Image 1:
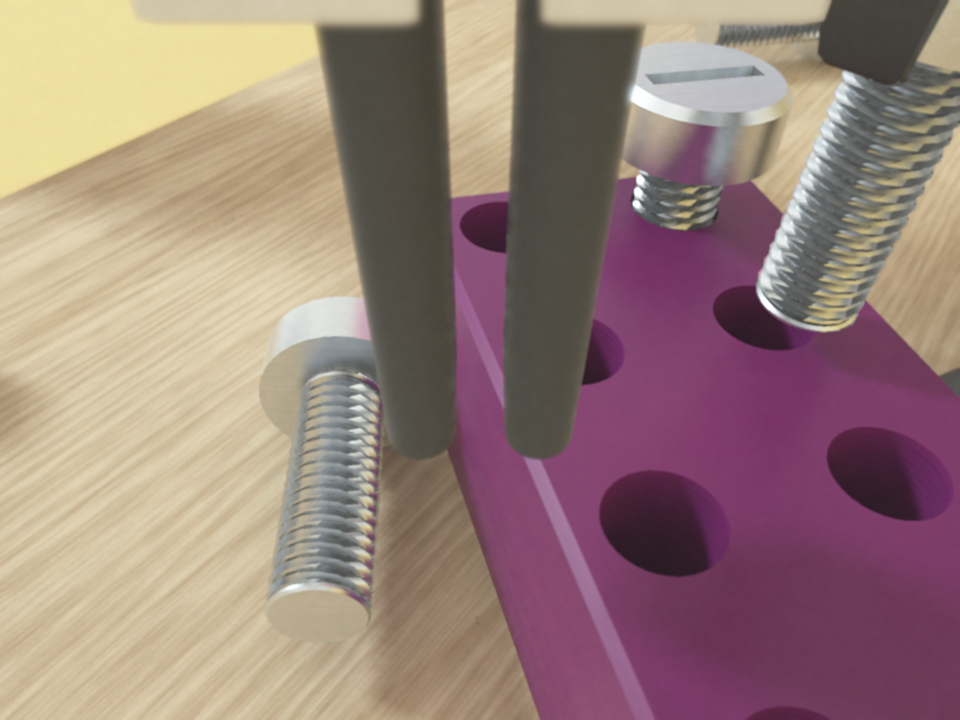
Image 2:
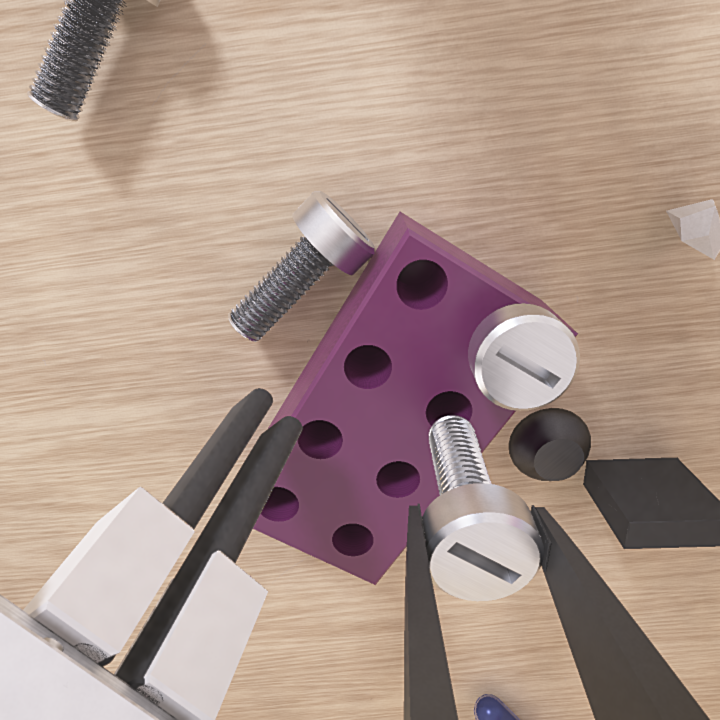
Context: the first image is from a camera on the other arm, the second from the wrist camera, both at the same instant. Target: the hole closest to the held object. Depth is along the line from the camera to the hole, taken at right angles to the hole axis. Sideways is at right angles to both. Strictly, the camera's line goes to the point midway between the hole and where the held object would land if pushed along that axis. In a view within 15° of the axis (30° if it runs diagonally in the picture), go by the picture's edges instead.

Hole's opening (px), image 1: (764, 316)
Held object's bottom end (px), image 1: (804, 300)
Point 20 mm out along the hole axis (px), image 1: (792, 234)
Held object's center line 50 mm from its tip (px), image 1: (920, 55)
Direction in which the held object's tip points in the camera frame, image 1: [-0.09, 0.70, 0.70]
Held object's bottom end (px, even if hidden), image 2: (450, 433)
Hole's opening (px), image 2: (449, 412)
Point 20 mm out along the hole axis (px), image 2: (456, 435)
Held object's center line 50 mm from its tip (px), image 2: (472, 514)
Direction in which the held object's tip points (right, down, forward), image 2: [0.01, -0.44, 0.90]
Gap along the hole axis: 8 mm
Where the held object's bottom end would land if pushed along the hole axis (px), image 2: (448, 424)
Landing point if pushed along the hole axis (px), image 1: (792, 331)
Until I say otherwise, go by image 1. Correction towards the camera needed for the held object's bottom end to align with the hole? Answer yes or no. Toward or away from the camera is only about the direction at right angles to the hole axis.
No
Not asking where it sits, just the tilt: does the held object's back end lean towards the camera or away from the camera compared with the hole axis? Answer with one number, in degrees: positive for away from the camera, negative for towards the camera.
-1
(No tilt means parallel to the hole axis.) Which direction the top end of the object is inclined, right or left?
It is inclined to the right.
